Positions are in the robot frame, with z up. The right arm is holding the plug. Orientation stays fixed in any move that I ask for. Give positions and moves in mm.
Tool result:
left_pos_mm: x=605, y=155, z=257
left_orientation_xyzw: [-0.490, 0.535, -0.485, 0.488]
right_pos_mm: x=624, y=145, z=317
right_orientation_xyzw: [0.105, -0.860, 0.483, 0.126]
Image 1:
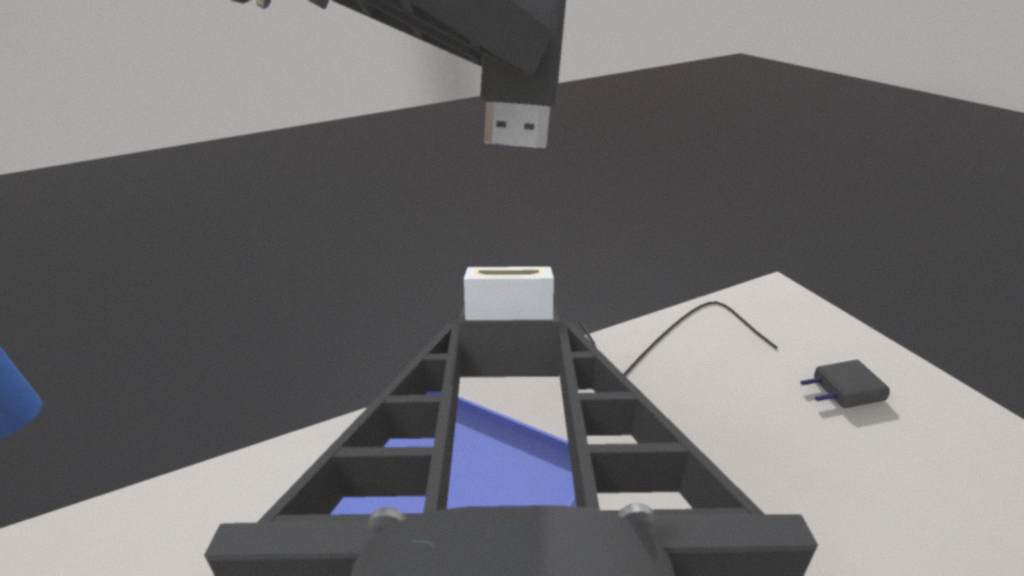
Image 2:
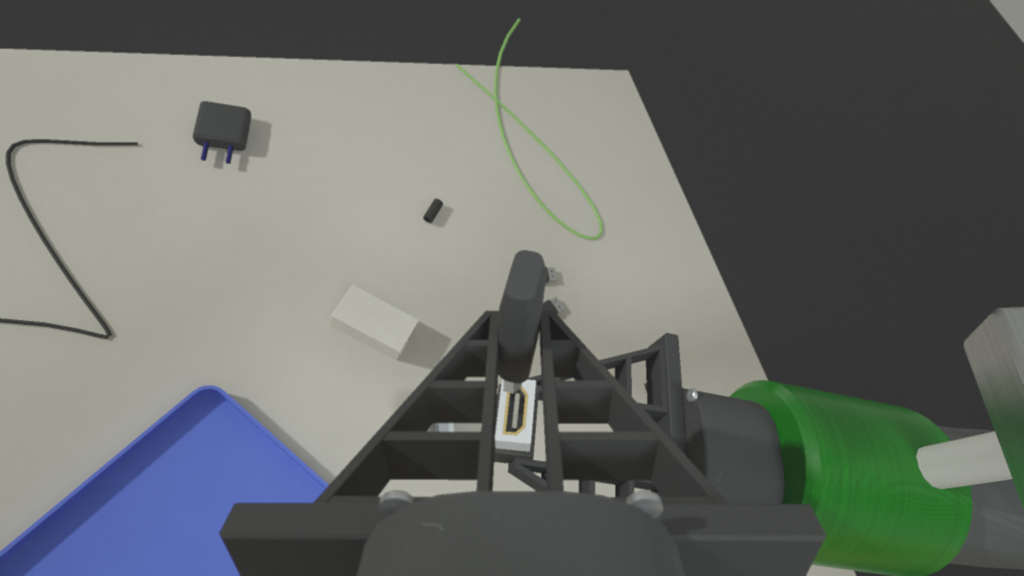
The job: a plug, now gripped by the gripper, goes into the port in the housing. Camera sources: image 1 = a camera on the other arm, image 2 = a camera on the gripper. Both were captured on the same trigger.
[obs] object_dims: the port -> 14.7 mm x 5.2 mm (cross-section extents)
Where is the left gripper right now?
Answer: x=605, y=155, z=257
